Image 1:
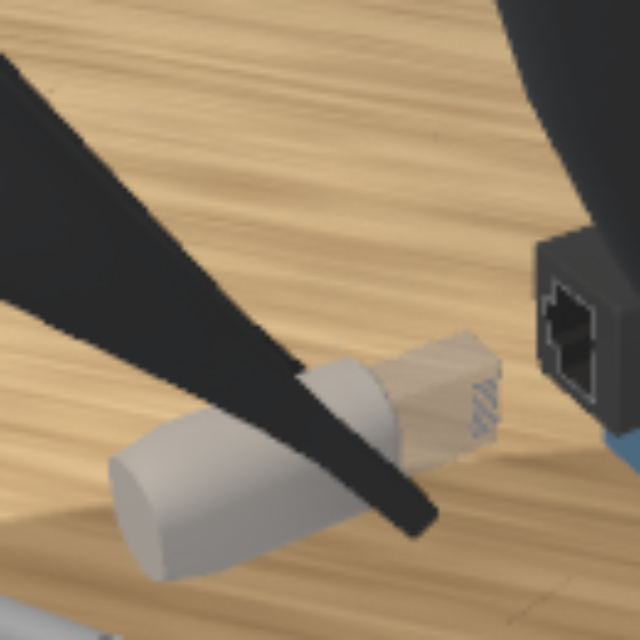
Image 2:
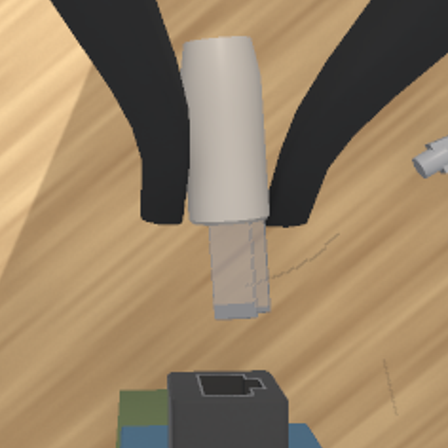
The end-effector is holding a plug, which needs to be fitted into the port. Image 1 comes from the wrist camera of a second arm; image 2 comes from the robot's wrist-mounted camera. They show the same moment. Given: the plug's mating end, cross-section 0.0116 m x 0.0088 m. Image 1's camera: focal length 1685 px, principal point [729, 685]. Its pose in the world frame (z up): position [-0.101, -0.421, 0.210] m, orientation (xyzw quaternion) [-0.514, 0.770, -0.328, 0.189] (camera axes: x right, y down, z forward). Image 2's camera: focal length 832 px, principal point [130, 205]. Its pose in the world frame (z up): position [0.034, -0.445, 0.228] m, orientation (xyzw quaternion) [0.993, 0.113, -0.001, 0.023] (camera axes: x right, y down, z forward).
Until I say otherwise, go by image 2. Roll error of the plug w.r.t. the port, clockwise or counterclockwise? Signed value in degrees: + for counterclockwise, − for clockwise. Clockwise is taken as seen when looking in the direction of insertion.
-5
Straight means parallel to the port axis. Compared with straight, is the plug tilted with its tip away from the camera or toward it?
It's tilted with its tip away from the camera.
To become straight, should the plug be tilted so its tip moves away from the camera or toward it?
It should be tilted so its tip moves toward the camera.
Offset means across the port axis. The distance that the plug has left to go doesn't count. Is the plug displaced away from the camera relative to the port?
Yes
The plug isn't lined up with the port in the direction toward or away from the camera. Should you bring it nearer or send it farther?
Nearer
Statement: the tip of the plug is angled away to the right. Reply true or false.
true
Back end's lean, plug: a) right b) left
b
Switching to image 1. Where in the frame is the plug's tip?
[484, 385]
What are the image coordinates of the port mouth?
[575, 342]
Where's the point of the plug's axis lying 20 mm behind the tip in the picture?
[332, 444]
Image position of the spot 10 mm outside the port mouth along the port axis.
[501, 370]
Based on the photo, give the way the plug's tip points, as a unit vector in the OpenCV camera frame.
[0.75, -0.41, 0.52]
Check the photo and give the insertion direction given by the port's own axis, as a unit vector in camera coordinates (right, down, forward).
[0.79, -0.41, 0.45]
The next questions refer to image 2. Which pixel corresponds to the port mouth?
[224, 384]
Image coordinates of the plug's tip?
[235, 311]
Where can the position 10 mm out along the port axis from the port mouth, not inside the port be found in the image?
[223, 321]
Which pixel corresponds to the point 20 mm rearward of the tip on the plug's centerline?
[226, 187]
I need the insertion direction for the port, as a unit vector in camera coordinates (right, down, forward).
[0.02, 1.00, 0.04]
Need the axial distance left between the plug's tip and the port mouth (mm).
11
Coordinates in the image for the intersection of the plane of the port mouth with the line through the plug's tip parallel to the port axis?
[236, 379]
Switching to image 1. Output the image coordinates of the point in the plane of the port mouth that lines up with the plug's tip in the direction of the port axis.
[564, 354]
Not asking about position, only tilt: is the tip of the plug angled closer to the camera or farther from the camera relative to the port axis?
Farther
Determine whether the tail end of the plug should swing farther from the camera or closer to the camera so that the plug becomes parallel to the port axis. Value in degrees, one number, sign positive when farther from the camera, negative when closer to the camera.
4
